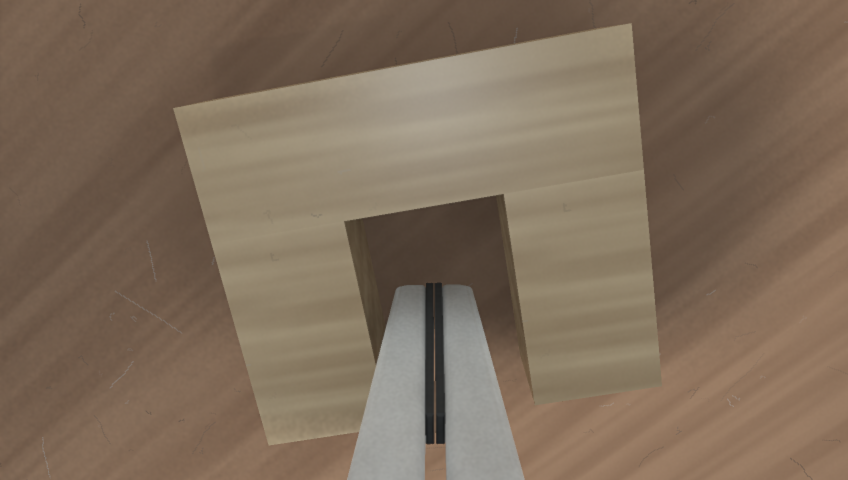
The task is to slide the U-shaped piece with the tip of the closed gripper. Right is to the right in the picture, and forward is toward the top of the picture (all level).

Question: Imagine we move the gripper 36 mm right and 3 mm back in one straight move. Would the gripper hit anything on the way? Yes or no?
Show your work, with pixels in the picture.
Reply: Path of the gripper's tip: (434, 296) to (594, 308)
Height above the table: 7 mm to 7 mm
After 9 mm, a finger hits the U-shaped piece at (526, 338).
Answer: Yes
